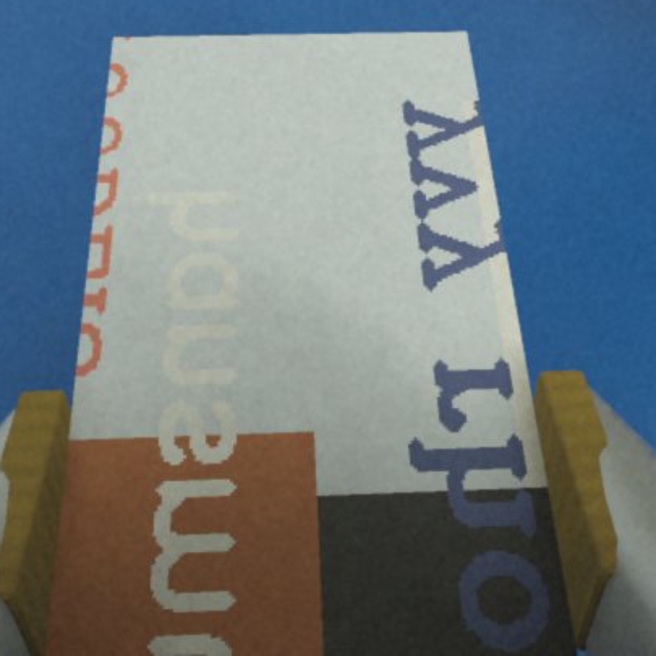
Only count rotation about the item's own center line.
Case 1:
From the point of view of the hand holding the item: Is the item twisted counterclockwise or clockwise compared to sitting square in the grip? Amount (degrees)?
1.2° clockwise
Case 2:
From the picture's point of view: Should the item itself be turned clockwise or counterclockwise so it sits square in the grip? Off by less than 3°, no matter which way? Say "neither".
neither
